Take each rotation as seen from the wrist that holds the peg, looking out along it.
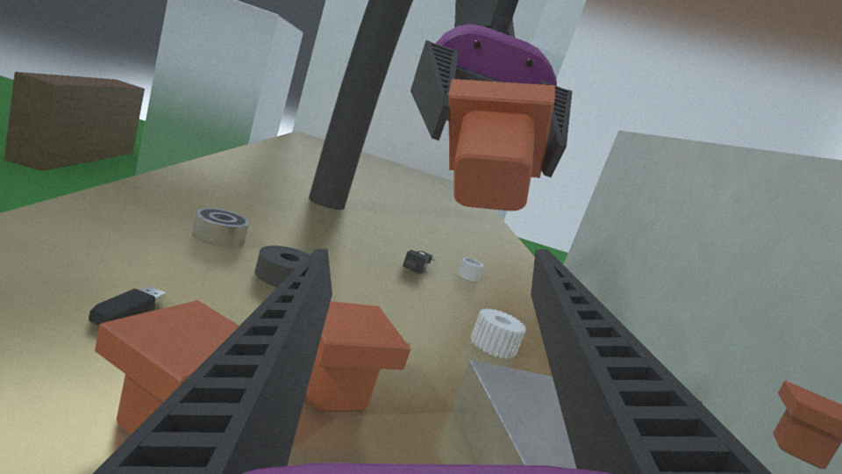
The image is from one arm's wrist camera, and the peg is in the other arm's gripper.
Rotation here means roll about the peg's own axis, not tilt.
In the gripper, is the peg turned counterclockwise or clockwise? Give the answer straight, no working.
clockwise
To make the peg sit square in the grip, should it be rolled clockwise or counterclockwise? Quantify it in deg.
counterclockwise, 18°
